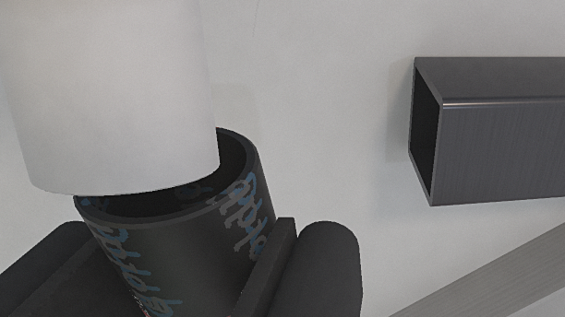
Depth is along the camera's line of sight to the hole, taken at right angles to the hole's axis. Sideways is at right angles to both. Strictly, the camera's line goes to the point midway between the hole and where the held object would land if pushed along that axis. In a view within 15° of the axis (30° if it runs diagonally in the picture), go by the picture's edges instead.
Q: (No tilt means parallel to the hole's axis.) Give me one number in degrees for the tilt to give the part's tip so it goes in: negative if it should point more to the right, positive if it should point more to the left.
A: -13.1°

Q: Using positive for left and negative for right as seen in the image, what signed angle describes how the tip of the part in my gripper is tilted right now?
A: 13.1°

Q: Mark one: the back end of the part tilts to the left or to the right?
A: right

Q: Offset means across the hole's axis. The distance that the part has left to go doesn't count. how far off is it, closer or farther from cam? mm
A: closer, 3.8 mm

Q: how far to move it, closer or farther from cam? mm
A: farther, 3.8 mm

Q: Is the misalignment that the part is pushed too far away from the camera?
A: No

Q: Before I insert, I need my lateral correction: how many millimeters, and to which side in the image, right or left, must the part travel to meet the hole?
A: 3.7 mm, right

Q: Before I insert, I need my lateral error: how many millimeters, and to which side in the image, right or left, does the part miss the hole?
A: 3.7 mm, left

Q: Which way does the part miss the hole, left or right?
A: left

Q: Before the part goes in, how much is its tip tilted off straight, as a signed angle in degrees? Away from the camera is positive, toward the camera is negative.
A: -15.3°
